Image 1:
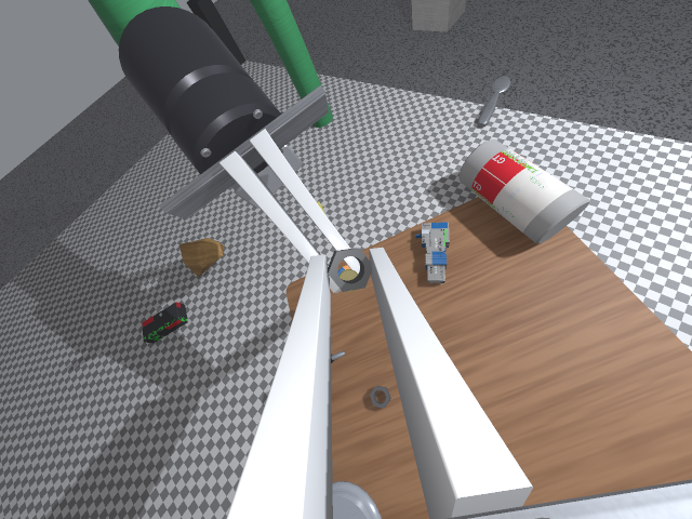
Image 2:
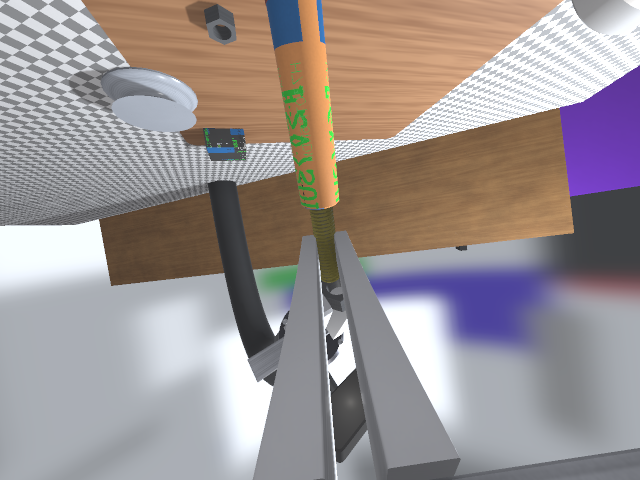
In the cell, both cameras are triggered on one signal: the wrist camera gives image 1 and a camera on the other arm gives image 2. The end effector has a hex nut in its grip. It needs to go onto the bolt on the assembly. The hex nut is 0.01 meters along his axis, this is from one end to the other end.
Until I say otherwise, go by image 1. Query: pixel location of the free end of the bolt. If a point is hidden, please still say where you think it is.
(349, 280)
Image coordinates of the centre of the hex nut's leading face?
(347, 267)
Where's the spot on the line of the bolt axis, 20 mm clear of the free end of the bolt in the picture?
(349, 282)
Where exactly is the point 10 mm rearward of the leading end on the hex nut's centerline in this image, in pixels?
(351, 270)
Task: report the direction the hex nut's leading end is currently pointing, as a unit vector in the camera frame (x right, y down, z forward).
[-0.20, -0.06, 0.98]
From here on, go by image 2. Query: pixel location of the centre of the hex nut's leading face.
(337, 285)
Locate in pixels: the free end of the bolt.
(330, 276)
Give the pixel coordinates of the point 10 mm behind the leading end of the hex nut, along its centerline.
(339, 295)
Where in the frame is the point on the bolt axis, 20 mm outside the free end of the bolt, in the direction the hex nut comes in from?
(333, 301)
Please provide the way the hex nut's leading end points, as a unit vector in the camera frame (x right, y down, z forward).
[-0.16, -0.74, -0.65]
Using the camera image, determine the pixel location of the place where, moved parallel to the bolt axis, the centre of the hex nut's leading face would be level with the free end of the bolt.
(337, 282)
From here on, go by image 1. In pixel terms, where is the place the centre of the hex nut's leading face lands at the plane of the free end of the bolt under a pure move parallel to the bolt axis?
(347, 268)
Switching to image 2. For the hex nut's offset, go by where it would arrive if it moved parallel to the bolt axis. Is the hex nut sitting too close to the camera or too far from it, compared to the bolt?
Too close
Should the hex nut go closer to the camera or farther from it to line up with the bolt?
Farther
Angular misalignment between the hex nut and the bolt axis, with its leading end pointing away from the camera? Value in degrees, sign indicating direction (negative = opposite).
-11
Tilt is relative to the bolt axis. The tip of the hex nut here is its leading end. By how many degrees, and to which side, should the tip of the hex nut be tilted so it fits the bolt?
4° to the right
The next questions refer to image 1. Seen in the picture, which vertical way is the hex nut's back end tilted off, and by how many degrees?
Down, 6°
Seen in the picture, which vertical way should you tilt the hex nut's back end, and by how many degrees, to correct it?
Up, 6°
